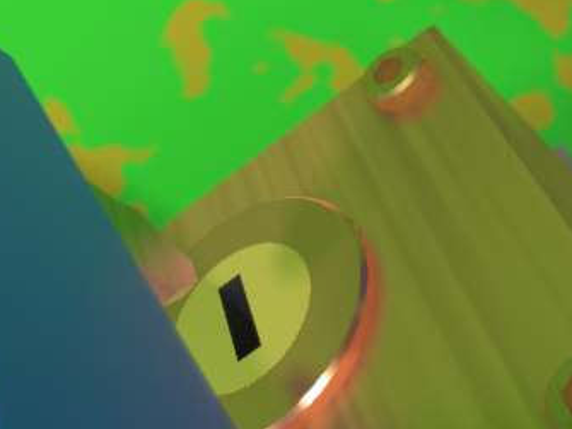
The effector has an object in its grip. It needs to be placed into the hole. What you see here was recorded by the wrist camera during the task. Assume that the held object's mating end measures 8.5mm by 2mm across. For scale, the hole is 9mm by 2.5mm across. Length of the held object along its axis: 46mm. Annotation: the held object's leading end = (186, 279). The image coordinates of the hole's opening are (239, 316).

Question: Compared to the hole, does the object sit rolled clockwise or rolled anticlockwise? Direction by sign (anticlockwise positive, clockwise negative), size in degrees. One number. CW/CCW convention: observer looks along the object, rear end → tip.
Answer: 0.0

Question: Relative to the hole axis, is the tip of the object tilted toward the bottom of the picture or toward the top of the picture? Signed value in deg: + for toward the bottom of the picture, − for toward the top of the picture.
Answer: -8.5

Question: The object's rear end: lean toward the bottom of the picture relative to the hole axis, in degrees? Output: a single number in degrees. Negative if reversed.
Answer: +8.5

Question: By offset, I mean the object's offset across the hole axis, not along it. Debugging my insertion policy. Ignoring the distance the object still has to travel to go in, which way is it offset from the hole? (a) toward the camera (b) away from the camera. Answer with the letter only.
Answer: a

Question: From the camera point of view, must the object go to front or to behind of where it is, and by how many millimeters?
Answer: To behind, 1.6 mm

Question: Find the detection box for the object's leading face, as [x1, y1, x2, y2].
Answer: [175, 261, 198, 298]

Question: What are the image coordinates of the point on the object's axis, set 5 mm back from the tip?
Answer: (141, 249)

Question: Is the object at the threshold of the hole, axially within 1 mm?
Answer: no

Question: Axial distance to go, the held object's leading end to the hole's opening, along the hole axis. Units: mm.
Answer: 7.0 mm

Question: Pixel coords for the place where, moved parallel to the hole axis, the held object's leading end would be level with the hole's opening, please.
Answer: (242, 331)

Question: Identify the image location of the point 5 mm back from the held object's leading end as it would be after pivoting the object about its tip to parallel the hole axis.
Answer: (146, 241)
